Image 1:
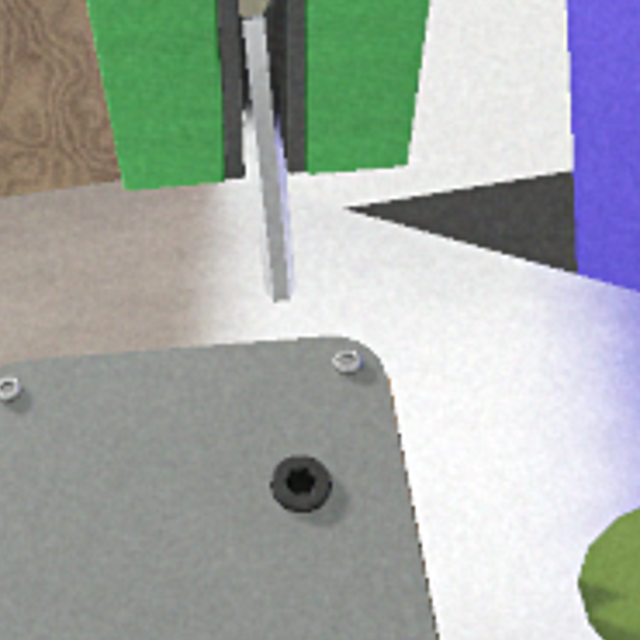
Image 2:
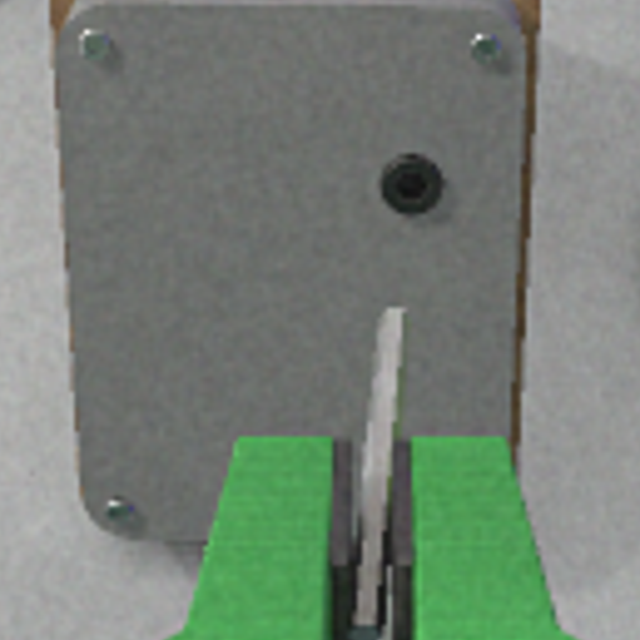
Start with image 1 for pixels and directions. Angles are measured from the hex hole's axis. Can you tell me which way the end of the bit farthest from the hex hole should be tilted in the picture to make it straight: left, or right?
Right
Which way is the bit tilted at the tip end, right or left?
Right
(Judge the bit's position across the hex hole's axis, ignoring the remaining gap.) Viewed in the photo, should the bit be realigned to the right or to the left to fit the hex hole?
Right
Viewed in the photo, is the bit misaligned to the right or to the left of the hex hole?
Left
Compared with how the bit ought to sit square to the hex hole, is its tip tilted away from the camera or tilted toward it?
Away from the camera
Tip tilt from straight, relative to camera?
8° away from the camera.
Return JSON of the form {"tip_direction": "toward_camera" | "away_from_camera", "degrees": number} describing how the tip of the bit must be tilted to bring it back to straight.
{"tip_direction": "toward_camera", "degrees": 8}
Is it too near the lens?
No
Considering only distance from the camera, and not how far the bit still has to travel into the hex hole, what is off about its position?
It is too far from the camera
